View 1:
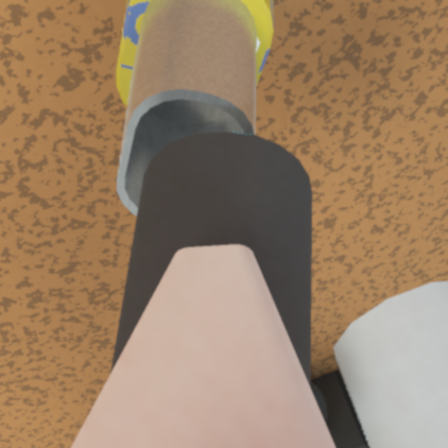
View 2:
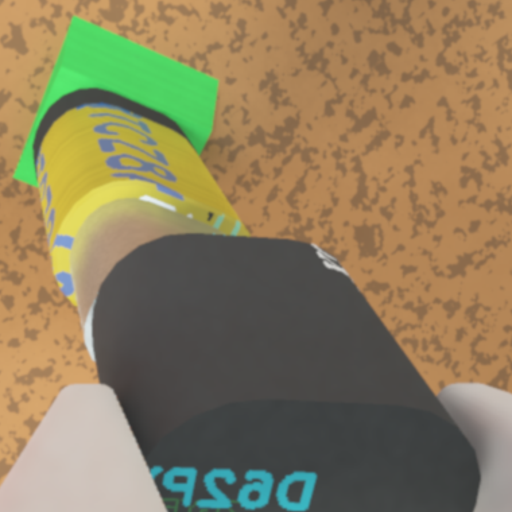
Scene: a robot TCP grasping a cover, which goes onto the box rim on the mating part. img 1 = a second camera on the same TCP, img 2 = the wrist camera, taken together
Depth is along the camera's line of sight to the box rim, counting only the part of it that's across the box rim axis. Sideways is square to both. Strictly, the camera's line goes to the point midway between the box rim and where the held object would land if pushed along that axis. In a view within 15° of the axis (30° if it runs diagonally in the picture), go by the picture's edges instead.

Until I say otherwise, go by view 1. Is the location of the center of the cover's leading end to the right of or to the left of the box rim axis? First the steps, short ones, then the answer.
Leading end at (229, 220), box rim at (183, 166)
Gap along the axis ≈ 8.6 mm
Pushed straight on, it lands at (231, 175)
Its miss has a component of 48.5 px to the right
Scale that way ≈ 7.04 px/mm
Offset = 48.5 / 7.04 = 6.9 mm
Final answer: Right

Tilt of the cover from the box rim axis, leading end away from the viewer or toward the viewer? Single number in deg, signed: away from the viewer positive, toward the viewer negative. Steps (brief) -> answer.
If it were straight, the cover would be seen about 47° from end-on
It's seen about 47° from end-on
Its back end leans 47 - 47 = 0°
Final answer: 0

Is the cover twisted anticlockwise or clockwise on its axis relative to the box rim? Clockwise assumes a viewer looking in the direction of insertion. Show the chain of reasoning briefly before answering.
Across its leading end, its midline runs from (149, 219) to (311, 220)
Matched to the box rim, that would run from (150, 201) to (306, 238)
So it's rolled about 18° anticlockwise
Final answer: Anticlockwise

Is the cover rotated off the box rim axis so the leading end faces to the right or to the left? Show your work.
Leading end at (229, 220)
10 mm back along its center line: (225, 277)
If it were straight, that would be at (227, 277)
The difference has a component of 2.7 px to the left
At about 7.65 px/mm, that's 2.7 / 7.65 = 0.4 mm
Its back end leans asin(0.4 / 10) = 2° that way, so its leading end points to the right
Final answer: Right

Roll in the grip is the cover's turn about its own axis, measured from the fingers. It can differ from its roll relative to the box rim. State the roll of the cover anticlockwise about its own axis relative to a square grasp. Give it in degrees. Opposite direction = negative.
-3

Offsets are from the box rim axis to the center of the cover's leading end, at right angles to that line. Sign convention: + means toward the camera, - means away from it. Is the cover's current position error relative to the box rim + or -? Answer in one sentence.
The error is -.

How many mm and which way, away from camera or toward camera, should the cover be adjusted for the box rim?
1.0 mm toward the camera.
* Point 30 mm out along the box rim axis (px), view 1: (169, 342)
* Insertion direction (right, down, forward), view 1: [0.02, -0.85, 0.52]
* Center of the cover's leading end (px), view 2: (223, 321)
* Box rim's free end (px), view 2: (185, 337)
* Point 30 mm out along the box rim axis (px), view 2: (240, 476)
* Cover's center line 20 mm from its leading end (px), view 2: (265, 418)
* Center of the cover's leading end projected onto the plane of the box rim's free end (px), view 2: (208, 291)

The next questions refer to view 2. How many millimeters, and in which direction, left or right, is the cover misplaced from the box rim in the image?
5.0 mm, right
